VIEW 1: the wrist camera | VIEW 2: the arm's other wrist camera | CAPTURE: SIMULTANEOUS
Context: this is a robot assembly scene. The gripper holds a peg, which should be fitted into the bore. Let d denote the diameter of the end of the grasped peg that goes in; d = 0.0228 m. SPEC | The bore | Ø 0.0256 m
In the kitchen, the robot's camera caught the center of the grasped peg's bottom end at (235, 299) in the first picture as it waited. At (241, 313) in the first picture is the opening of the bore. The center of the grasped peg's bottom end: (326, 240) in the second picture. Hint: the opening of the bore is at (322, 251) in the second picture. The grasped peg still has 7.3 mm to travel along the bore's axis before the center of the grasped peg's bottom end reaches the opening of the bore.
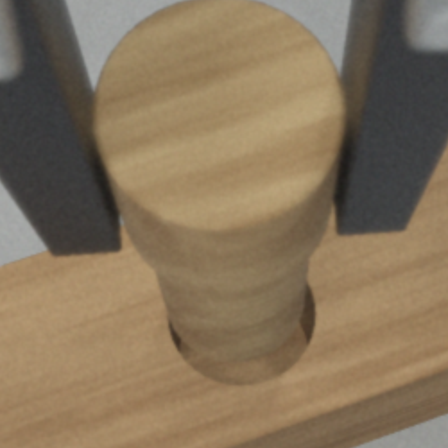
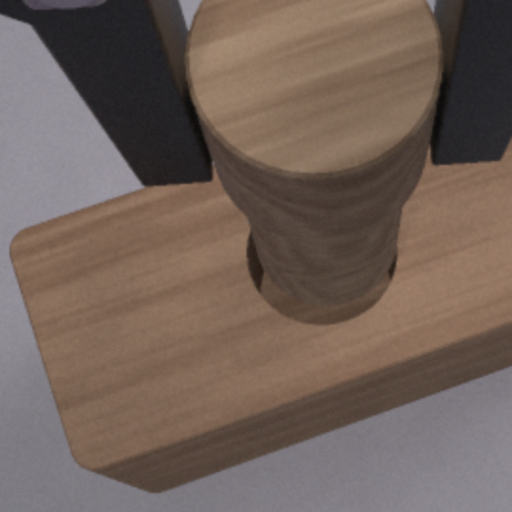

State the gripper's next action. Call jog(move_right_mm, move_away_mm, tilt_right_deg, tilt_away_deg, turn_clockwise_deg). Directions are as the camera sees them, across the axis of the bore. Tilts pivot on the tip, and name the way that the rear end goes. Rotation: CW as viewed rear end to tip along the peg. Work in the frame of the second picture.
jog(-1.0, 0.4, 0, 0, 0)
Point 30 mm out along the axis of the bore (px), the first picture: (238, 254)
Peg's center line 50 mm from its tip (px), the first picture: (224, 173)
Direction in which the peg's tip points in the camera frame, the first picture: [0.00, 0.20, 0.98]
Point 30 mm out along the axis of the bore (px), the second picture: (316, 192)
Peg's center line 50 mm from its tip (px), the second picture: (318, 118)
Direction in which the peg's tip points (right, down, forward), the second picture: [-0.01, 0.20, 0.98]
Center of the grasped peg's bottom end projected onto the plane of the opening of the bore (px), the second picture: (327, 253)
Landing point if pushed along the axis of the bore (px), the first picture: (236, 311)
